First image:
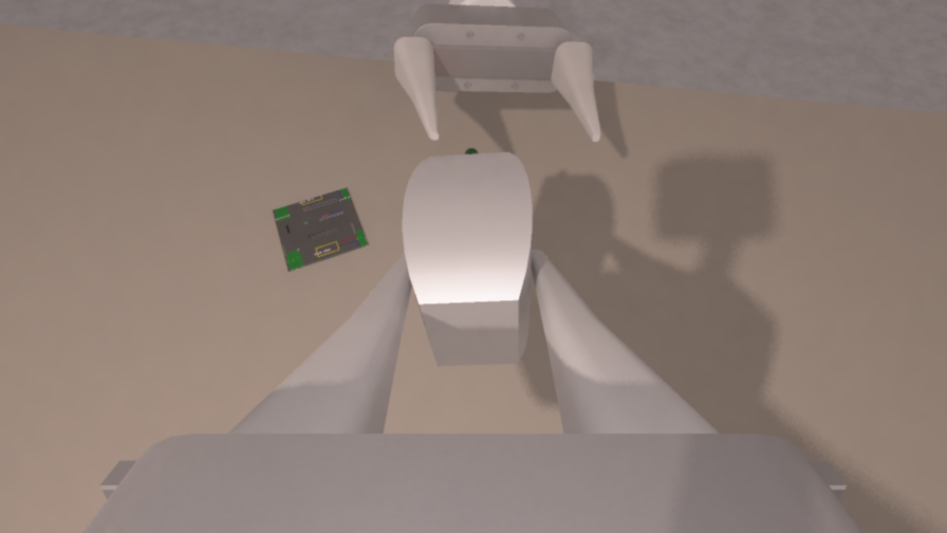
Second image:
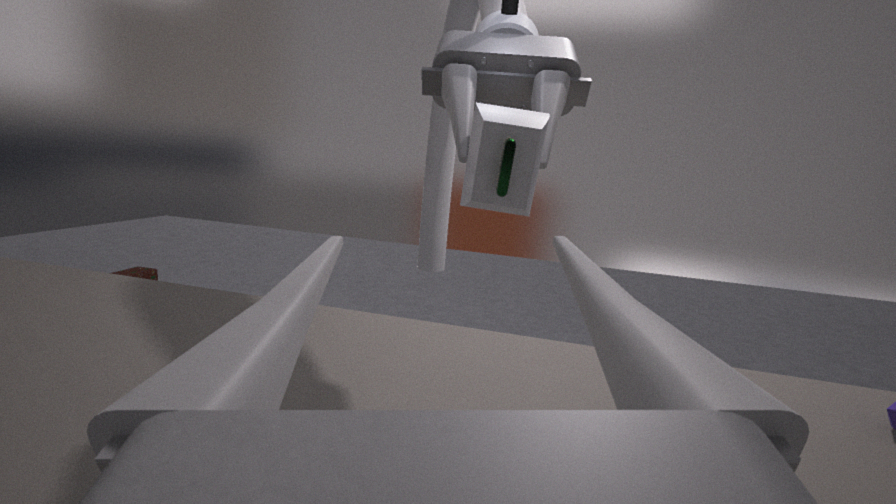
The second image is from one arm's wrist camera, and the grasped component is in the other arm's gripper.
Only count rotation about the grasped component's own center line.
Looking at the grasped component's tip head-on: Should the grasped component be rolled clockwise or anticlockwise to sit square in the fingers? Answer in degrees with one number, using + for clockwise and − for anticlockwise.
-4

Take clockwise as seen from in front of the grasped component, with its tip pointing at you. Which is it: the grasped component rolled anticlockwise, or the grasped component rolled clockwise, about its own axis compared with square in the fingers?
clockwise

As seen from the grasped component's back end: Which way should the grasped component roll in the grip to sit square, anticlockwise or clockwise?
clockwise
